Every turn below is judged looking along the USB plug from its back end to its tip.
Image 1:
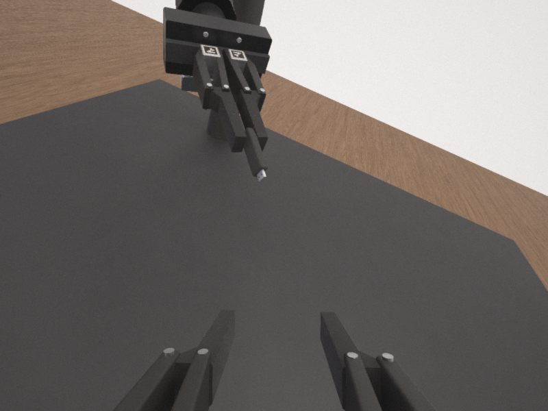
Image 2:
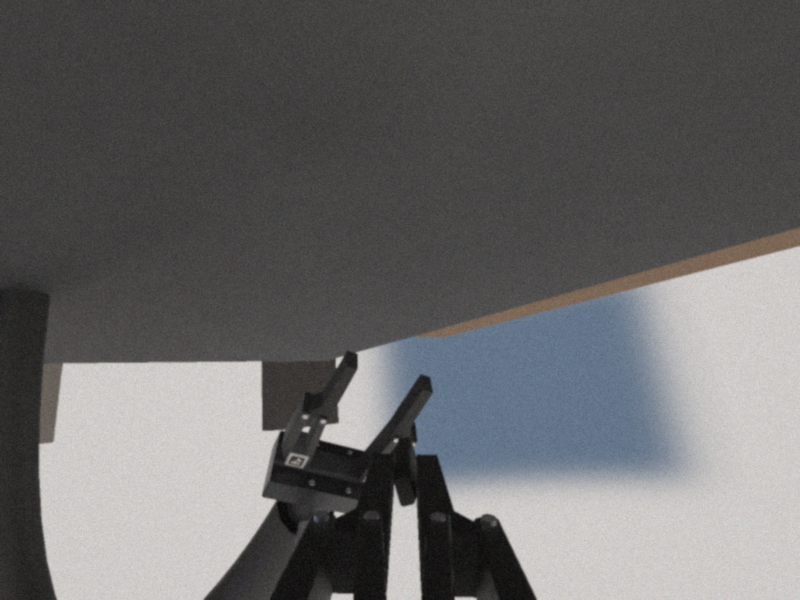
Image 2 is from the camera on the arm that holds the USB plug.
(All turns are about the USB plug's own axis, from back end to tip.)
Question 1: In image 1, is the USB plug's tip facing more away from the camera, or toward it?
toward
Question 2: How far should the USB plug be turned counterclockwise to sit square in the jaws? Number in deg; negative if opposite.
-16.3
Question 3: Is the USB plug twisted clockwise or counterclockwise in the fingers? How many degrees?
16.3° counterclockwise
